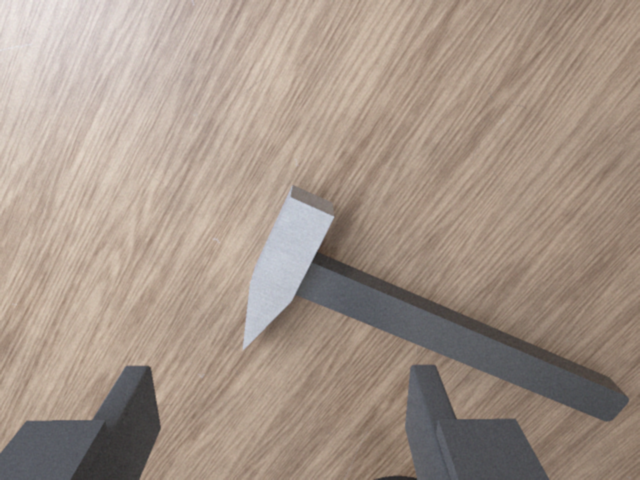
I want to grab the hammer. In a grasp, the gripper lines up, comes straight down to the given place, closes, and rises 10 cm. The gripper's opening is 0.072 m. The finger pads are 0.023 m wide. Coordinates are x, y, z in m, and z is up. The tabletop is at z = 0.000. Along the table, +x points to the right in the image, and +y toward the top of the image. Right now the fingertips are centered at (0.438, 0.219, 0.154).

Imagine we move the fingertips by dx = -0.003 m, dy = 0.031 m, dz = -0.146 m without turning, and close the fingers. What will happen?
A finger catches its edge, and pushes it aside.

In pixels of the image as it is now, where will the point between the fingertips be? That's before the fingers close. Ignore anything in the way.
(294, 173)

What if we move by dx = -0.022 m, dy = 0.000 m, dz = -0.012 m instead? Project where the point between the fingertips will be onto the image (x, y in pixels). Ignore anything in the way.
(215, 370)

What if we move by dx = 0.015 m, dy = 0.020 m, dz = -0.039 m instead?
(329, 274)

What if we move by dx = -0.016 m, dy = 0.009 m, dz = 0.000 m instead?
(224, 369)

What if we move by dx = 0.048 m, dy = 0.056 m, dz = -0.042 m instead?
(432, 172)
